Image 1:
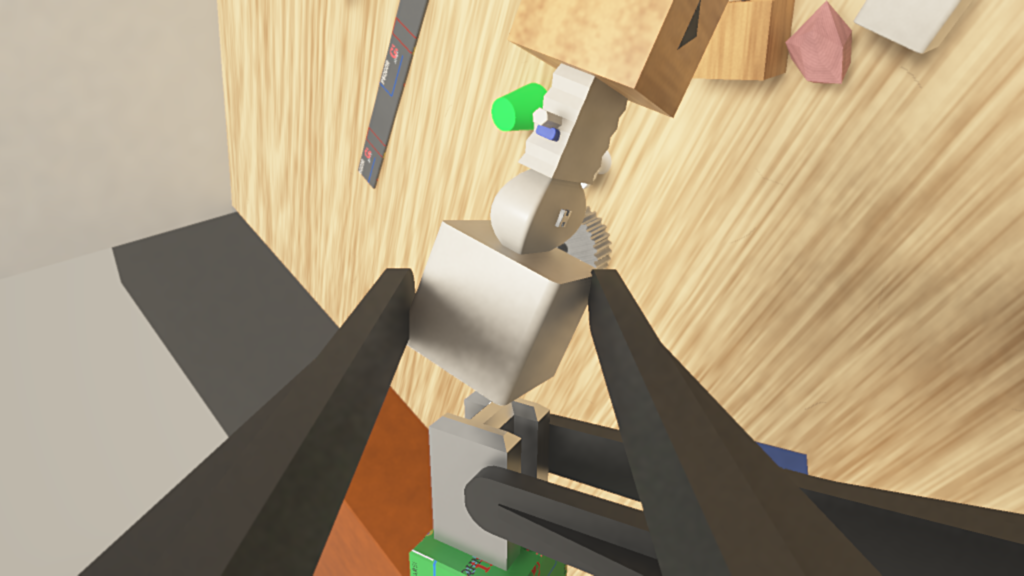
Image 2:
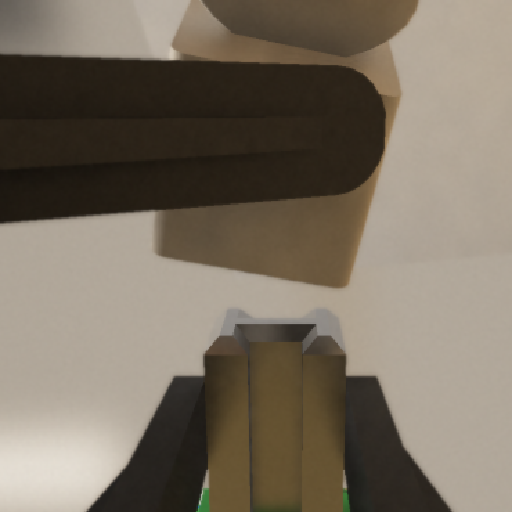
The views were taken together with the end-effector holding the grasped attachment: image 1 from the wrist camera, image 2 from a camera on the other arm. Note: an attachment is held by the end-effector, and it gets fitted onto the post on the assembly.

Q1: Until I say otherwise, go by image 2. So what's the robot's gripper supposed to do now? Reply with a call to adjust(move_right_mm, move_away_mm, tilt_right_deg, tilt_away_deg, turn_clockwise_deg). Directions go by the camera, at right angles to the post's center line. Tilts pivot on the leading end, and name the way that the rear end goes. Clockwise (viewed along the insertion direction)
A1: adjust(2.7, -0.8, -11, 19, 1)
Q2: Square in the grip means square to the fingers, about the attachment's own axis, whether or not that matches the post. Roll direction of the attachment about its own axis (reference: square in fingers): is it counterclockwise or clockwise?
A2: Clockwise
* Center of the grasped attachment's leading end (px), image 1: (480,357)
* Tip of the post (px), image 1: (491,409)
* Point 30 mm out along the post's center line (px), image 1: (489,273)
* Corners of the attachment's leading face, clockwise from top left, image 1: (394,338), (463,318), (556,375), (501,409)
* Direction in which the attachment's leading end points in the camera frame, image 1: [-0.37, 0.88, 0.29]
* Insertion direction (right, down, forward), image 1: [0.00, 0.95, 0.32]
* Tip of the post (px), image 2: (276,320)
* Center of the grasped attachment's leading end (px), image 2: (255,227)
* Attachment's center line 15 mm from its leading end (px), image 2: (275,118)
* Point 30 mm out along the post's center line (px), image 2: (274,90)
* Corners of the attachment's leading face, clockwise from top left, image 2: (174,170), (343,203), (349,292), (148,256)
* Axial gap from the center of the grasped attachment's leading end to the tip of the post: 12.8 mm
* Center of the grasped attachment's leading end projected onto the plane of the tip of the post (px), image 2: (256,319)
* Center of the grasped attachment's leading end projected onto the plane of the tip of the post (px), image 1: (481,414)
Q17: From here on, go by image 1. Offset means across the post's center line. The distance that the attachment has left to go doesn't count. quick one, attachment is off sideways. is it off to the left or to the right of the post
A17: to the left
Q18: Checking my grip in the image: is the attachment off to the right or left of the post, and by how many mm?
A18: Left, 2.1 mm
